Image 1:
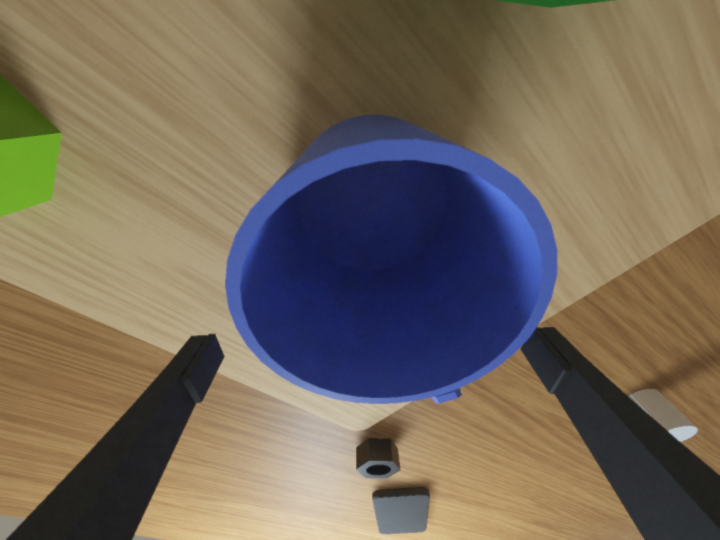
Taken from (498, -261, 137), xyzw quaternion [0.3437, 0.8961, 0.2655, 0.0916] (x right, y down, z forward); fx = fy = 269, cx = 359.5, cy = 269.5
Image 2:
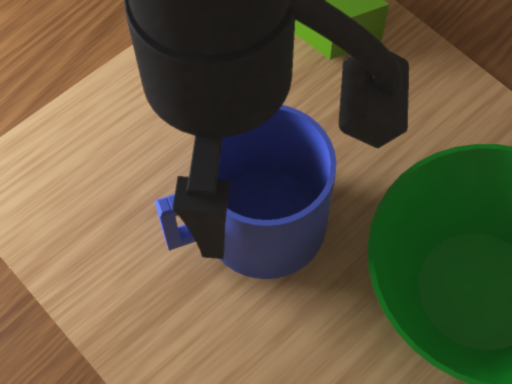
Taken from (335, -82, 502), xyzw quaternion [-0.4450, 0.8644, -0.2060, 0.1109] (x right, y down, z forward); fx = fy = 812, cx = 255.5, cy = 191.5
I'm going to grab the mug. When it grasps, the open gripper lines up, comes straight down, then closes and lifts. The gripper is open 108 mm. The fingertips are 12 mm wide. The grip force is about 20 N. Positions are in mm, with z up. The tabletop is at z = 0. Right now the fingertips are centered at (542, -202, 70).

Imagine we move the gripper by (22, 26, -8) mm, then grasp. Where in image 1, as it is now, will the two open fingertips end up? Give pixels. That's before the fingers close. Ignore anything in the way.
(251, 384) and (492, 378)

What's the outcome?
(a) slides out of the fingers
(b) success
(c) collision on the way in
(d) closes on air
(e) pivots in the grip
b

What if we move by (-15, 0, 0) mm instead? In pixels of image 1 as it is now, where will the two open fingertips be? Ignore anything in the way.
(246, 322) and (568, 315)

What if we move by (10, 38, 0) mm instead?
(286, 400) and (539, 394)
